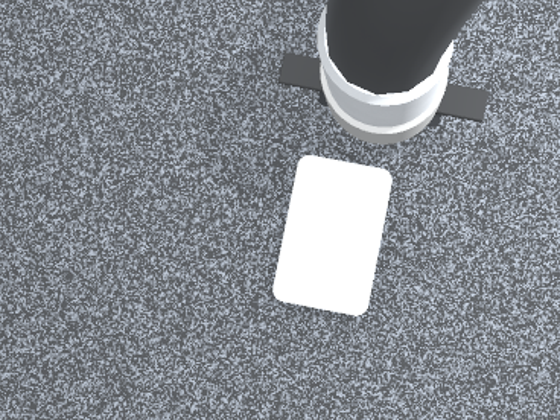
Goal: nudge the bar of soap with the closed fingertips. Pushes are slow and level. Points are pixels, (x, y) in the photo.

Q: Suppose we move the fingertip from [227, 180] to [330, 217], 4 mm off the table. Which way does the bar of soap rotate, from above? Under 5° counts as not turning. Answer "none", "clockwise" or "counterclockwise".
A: clockwise
